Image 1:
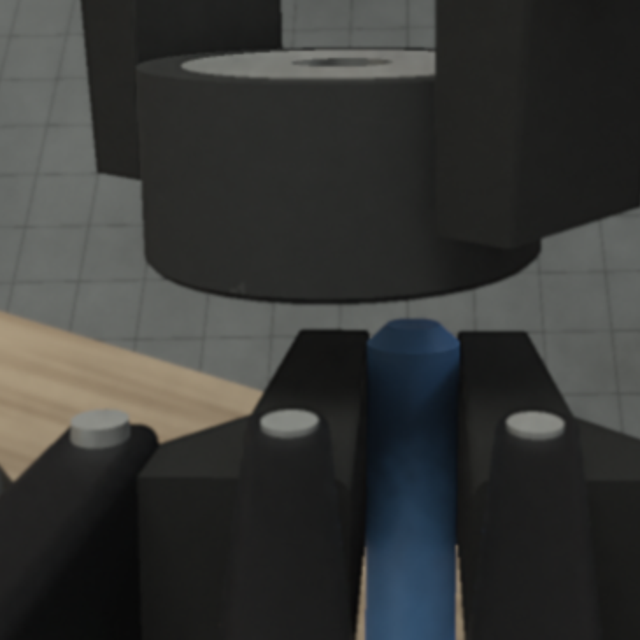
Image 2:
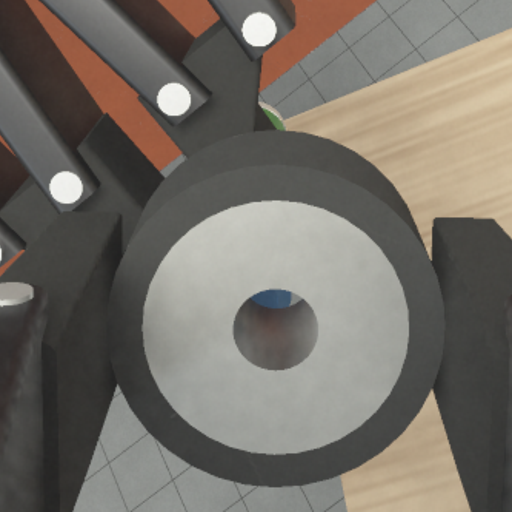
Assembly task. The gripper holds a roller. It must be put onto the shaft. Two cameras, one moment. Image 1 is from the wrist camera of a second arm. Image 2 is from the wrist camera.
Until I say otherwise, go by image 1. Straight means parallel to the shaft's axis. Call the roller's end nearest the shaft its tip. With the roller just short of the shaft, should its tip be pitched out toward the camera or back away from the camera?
Out toward the camera
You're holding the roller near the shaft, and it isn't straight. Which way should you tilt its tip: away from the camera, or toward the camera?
toward
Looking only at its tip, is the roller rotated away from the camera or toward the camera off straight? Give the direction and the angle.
Away from the camera, 5°
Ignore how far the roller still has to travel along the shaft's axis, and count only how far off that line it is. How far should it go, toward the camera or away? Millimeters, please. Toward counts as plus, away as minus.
-4.5 mm
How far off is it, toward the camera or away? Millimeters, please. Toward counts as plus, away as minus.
+4.5 mm
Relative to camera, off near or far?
Near
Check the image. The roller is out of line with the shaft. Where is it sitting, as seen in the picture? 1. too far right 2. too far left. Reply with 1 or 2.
2
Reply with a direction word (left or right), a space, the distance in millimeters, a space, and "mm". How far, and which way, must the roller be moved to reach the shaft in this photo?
right 7.0 mm
